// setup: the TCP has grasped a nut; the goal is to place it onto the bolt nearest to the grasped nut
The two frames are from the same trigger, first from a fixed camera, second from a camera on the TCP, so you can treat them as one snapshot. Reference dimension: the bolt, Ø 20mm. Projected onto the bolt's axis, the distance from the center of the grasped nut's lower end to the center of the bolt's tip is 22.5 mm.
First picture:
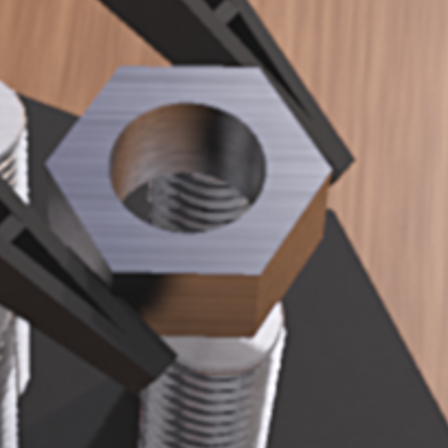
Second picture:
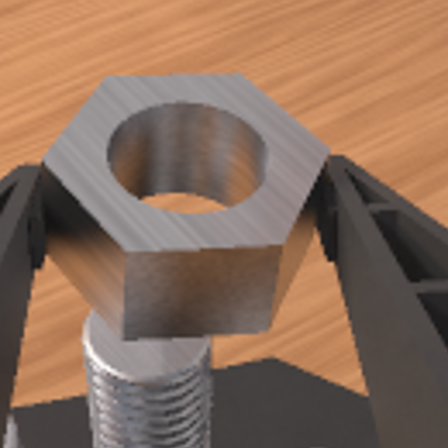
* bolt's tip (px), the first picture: (217, 315)
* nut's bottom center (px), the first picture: (185, 235)
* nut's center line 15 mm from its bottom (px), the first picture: (187, 175)
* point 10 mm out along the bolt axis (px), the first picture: (221, 276)
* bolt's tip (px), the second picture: (147, 329)
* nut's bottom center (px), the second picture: (179, 246)
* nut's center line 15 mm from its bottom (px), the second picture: (187, 166)
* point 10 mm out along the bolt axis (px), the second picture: (145, 286)
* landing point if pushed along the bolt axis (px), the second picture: (180, 347)
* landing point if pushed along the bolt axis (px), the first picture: (176, 324)
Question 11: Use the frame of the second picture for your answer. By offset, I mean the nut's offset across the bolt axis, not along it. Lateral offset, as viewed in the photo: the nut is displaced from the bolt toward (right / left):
Right
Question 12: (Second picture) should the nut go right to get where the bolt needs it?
no
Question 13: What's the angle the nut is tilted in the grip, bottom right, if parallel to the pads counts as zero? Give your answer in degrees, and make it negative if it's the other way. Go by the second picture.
-5
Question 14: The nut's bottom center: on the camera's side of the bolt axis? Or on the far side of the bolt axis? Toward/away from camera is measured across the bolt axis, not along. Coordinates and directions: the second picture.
camera's side
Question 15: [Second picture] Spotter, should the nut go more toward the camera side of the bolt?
No
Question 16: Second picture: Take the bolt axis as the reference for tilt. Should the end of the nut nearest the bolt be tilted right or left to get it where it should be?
right
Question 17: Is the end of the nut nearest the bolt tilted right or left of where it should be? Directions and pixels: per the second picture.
left
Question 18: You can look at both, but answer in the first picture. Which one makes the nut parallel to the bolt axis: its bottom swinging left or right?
left
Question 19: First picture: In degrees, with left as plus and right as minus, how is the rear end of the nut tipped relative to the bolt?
+2°
